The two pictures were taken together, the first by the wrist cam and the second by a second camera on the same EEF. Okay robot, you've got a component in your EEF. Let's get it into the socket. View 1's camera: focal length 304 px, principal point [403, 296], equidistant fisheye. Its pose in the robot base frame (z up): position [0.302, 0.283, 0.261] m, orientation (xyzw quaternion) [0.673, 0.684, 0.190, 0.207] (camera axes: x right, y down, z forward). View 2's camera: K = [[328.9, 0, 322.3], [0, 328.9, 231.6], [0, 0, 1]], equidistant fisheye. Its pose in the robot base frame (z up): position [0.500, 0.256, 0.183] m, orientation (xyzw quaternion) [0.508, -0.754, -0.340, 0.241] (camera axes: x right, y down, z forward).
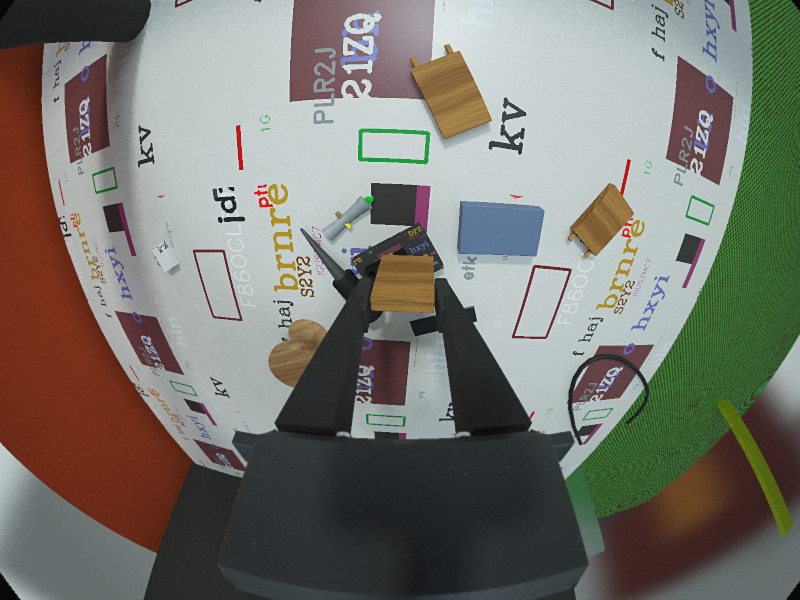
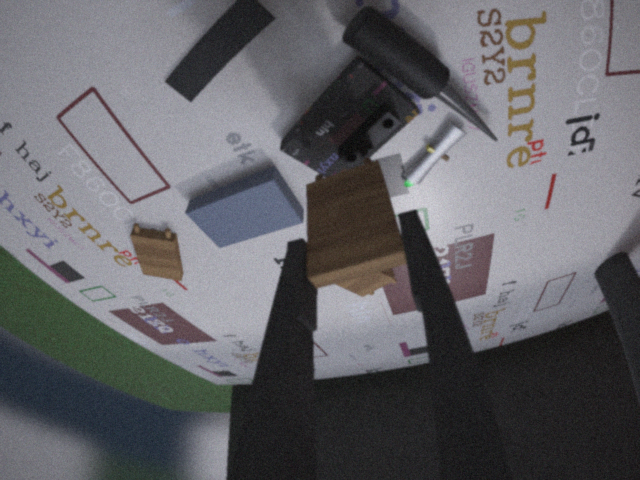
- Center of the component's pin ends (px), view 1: [408, 255]
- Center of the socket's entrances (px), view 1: [386, 267]
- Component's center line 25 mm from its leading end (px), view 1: [406, 272]
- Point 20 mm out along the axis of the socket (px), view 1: [383, 280]
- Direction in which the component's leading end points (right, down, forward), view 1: [0.07, -0.57, 0.82]
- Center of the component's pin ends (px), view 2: [343, 168]
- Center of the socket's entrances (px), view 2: [369, 141]
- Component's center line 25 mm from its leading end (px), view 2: [348, 200]
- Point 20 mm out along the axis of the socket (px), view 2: [374, 166]
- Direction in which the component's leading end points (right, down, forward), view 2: [-0.04, -0.72, 0.69]
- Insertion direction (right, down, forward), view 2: [-0.02, -0.76, 0.65]
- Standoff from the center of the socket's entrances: 0.8 mm
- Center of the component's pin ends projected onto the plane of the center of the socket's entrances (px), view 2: [342, 167]
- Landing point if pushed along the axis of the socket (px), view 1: [408, 255]

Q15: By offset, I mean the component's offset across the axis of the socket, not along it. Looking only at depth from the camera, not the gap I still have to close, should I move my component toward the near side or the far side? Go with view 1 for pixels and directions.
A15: Toward the far side.

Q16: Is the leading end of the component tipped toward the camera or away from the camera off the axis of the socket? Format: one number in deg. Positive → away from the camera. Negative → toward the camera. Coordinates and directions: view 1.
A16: -2

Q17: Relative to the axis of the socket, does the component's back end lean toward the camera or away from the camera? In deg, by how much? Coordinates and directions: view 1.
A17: 2 degrees away

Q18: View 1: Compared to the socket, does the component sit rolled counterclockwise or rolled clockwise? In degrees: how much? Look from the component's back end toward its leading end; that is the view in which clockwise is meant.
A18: 29 degrees clockwise

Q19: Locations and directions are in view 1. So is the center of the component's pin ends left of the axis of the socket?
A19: No

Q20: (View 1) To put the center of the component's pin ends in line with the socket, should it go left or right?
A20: Left

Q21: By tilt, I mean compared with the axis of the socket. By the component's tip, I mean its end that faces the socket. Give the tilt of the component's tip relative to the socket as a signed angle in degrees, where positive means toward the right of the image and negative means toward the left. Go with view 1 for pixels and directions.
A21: +2°

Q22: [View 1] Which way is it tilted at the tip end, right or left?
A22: right

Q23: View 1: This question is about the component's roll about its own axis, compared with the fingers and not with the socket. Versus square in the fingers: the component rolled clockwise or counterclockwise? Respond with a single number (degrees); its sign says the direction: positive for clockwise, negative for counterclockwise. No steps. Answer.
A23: 0
